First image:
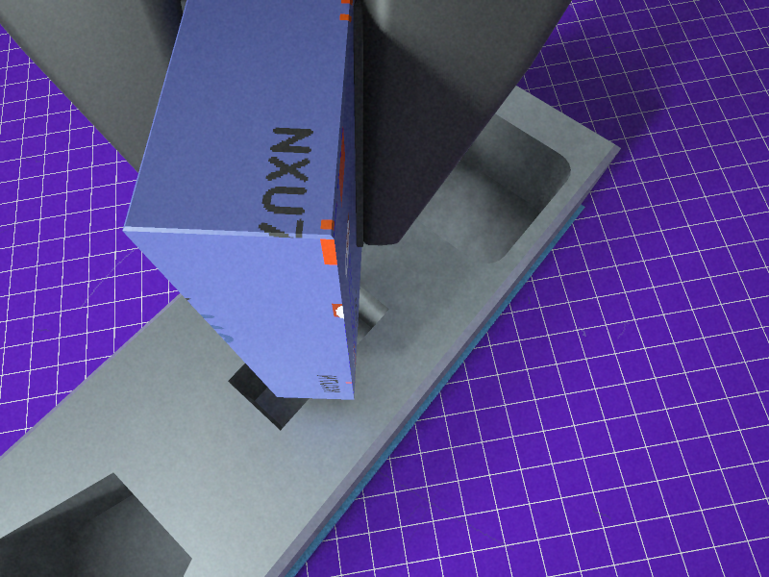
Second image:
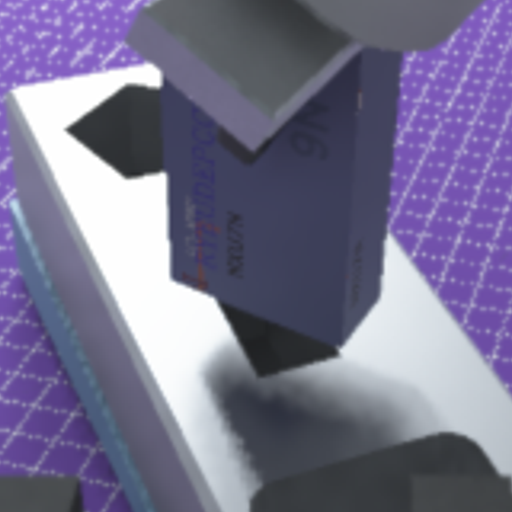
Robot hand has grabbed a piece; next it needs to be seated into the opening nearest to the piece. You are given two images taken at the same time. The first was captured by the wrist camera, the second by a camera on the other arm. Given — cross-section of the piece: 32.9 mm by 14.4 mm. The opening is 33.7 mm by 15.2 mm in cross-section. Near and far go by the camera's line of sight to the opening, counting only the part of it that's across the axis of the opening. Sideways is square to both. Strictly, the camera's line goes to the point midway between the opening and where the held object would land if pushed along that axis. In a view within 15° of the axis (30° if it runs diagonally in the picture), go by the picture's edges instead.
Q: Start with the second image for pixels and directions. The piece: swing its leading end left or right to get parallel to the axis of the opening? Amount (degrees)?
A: 0°
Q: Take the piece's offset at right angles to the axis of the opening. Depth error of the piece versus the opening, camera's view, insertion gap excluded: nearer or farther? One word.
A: nearer
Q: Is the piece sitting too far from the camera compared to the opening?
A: No
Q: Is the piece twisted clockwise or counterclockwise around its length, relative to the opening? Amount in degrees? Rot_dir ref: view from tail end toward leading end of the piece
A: counterclockwise, 38°
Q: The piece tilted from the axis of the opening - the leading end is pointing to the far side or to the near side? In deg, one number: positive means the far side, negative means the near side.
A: +1
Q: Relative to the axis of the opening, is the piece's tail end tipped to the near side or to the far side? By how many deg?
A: near side, 1°
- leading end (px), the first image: (322, 316)
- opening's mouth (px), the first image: (311, 343)
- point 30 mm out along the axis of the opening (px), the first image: (286, 289)
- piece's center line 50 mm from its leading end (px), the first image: (283, 155)
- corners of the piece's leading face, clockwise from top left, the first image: (294, 243), (361, 246), (354, 399), (277, 397)
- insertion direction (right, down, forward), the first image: [-0.02, 0.39, 0.92]
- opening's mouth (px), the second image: (263, 305)
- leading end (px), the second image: (275, 290)
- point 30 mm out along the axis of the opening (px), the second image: (266, 164)
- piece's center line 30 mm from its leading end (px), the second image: (278, 145)
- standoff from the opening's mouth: 7.1 mm
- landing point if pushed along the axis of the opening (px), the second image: (274, 322)
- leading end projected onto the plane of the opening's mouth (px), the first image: (325, 327)
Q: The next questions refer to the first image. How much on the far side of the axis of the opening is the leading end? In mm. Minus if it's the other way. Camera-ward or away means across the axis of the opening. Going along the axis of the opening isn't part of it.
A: +2.3
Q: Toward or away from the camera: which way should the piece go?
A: Toward the camera
